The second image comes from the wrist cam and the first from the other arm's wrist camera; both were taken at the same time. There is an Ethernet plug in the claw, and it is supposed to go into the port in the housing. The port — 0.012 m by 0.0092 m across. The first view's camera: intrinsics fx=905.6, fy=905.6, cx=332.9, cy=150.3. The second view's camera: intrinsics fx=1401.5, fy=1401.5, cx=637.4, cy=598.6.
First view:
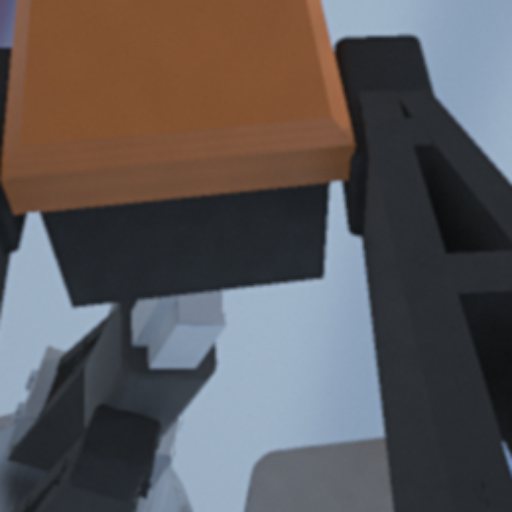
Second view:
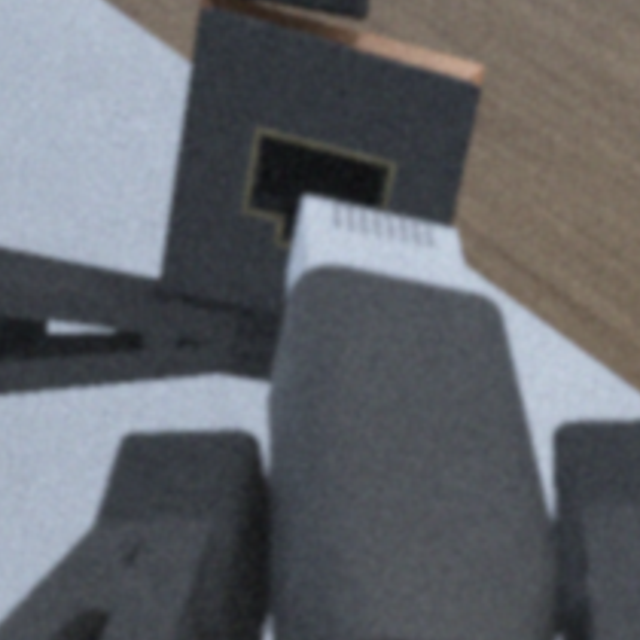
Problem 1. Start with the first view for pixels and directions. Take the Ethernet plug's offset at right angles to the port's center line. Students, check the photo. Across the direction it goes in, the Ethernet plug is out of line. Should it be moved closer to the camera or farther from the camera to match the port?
Closer

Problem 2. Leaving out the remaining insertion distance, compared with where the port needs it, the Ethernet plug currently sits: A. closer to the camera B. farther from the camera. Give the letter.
B

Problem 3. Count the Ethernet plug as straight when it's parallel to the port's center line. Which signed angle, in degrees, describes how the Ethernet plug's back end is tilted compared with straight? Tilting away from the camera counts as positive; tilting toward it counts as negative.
+7.5°

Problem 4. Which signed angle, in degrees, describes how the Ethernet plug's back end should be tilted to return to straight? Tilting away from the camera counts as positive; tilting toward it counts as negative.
-7.5°

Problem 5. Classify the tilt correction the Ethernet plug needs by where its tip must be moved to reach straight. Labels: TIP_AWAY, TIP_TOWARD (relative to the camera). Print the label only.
TIP_AWAY

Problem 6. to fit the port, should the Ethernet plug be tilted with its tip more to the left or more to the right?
left

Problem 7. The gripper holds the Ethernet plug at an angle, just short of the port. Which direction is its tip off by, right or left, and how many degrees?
Right, 19.5 degrees
